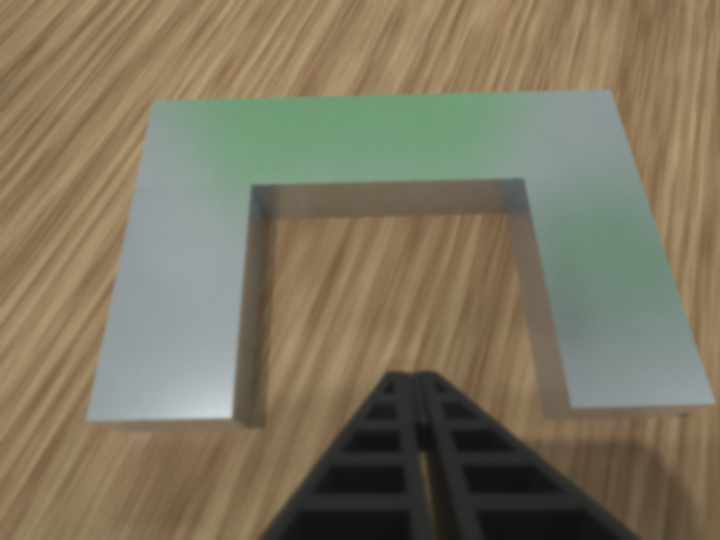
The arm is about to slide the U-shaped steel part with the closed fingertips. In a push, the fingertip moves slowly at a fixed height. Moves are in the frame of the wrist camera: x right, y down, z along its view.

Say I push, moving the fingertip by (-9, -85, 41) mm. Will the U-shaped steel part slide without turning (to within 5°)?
Yes

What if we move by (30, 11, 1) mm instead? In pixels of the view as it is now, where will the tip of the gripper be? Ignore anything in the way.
(553, 436)
